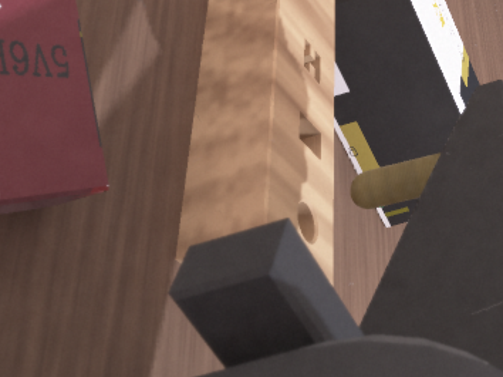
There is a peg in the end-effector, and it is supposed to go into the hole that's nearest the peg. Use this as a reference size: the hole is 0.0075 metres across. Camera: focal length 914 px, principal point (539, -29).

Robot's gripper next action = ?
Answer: Swing the peg's rear end 7° to the near side, pivoting on its tip. Shift the peg 3 mm toward the bottom of the picture and 3 mm to the near side. Then push it straight in.
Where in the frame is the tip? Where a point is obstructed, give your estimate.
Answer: (351, 194)
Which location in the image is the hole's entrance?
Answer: (308, 221)
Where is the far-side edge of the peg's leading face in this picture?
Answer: (353, 193)
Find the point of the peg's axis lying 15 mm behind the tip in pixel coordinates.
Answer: (427, 175)
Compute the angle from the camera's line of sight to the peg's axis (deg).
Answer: 76°
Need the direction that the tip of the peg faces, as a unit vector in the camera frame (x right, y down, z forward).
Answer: [-0.97, 0.23, -0.01]
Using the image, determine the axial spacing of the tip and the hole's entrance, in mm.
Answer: 8 mm
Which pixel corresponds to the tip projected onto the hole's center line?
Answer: (348, 209)
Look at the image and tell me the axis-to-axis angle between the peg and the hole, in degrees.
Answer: 8°
